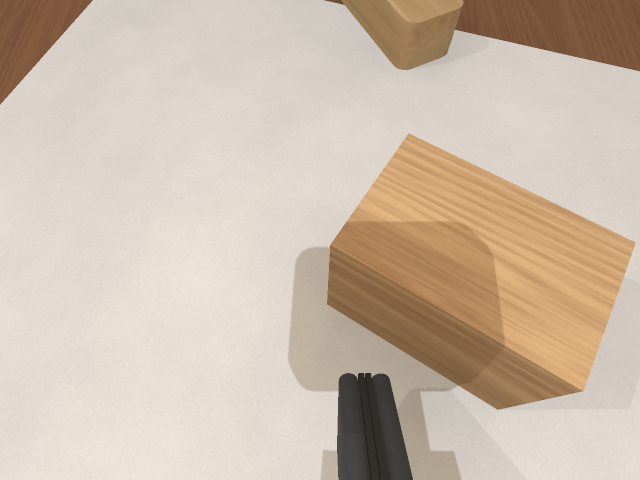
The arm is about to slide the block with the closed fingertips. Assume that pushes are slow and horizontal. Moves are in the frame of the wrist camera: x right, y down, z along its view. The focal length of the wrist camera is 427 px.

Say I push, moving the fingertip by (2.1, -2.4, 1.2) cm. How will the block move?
It slides along with almost no turn.

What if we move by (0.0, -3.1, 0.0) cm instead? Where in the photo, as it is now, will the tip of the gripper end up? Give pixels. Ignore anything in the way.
(362, 278)

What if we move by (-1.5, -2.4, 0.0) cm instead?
(299, 308)

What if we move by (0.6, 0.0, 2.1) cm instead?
(376, 384)

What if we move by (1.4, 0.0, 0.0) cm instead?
(421, 414)

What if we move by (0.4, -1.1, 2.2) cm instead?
(367, 342)

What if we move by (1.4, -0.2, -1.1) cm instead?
(433, 423)
